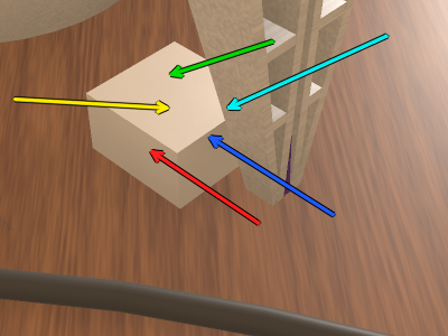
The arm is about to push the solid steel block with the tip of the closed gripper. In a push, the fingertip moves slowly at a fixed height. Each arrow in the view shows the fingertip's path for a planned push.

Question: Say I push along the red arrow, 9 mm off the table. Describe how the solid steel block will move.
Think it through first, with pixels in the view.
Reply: The push goes from (258, 223) to (152, 152).
In the view, it goes mostly left.
The center of mass is at (177, 121).
The push's line passes below the center of mass.
Pushing left, below the center of mass, turns it clockwise.
Answer: It slides, and turns clockwise by about 20° (seen from above).
